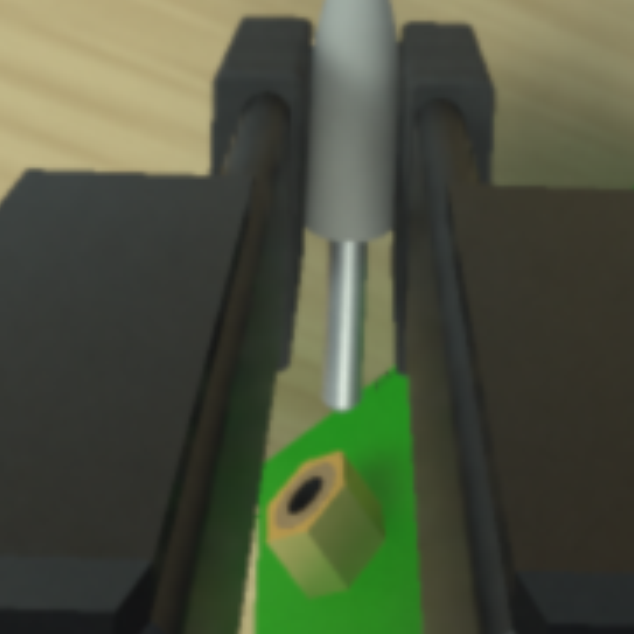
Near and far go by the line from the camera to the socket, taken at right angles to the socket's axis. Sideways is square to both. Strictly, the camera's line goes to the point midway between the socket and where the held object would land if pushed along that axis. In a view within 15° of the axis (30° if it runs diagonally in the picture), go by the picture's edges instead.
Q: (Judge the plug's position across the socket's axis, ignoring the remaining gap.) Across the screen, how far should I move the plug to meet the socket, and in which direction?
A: 7.8 mm to the left
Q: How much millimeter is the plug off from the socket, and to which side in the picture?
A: 7.8 mm to the right
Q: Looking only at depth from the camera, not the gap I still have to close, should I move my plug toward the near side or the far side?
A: Toward the far side.
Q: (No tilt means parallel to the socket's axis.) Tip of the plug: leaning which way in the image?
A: Left
